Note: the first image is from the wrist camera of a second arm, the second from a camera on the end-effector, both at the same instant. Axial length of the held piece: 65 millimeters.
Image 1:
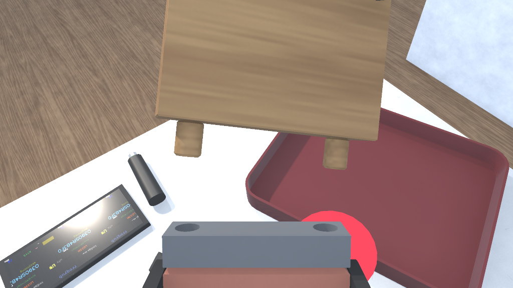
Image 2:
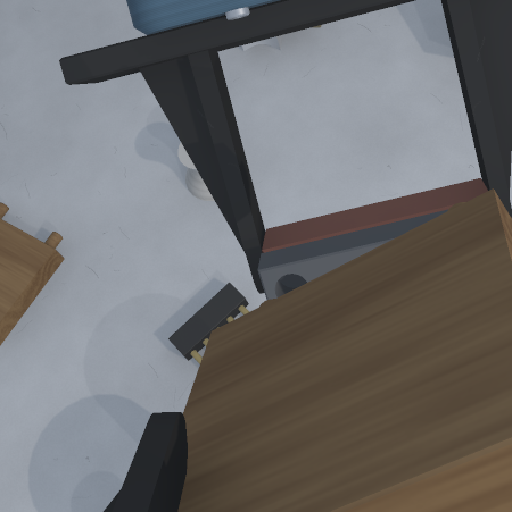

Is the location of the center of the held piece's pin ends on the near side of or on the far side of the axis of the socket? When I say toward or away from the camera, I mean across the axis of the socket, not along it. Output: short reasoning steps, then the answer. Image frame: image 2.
Image 2: leading end at (365, 266), socket at (384, 268)
Image 1: leading end at (265, 162), socket at (256, 227)
Let g be the gap along the axis, d the offset away from image 2's camera, and s the offset to the right in image 2
s ≈ -3.5 mm
In image 2 it looks -0.9 mm out along the axis: 0.4 g + 0.91 d + 0.02 s = -0.9
In image 1 it looks 16.3 mm out along the axis: 0.95 g + 0.32 d + 0.04 s = 16.3
Solving: g = 20.7 mm, d = -10.0 mm
Final answer: Near side
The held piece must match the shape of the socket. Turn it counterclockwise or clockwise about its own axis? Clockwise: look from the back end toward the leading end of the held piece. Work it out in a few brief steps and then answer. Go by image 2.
Across its leading end, its midline runs from (261, 318) to (479, 209)
Matched to the socket, that would run from (245, 288) to (493, 242)
So it's rolled about 18° counterclockwise
Final answer: Clockwise
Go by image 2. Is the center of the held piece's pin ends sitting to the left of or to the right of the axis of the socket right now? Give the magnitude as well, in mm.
Left, 3.5 mm
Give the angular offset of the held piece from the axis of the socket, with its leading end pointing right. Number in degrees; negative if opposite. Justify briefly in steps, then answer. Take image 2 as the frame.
Leading end at (365, 266)
50 mm back along its center line: (353, 462)
If it were straight, that would be at (382, 424)
The difference has a component of 34.3 px left
At about 7.83 px/mm, that's 34.3 / 7.83 = 4.4 mm
Its back end leans asin(4.4 / 50) = 5° that way, so its leading end points right
Final answer: +5
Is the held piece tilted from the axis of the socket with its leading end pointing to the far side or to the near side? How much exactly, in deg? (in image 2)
Near side, 6°
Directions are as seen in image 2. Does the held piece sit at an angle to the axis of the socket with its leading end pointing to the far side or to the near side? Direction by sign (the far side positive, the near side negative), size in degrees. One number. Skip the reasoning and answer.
-6
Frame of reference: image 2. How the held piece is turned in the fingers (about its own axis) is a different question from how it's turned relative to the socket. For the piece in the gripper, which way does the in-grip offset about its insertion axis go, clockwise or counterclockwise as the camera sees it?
counterclockwise
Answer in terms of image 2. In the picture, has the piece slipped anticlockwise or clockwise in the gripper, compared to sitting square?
anticlockwise
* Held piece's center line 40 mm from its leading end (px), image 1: (281, 9)
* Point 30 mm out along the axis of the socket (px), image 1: (256, 125)
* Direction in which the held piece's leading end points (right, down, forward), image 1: [-0.10, 1.00, 0.00]
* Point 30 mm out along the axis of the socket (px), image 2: (395, 336)
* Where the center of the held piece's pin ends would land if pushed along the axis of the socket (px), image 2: (361, 226)
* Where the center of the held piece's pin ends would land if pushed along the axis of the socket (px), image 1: (265, 240)
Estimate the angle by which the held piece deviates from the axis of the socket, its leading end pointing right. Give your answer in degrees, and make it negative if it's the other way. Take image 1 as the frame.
-6
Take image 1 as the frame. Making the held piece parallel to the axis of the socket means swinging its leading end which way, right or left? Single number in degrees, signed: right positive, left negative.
+6
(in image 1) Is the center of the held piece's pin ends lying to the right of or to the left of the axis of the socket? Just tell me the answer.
Right
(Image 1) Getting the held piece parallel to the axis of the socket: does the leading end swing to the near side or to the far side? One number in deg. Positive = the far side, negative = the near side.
+6
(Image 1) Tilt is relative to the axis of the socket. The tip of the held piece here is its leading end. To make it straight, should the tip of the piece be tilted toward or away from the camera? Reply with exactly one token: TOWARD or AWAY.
AWAY
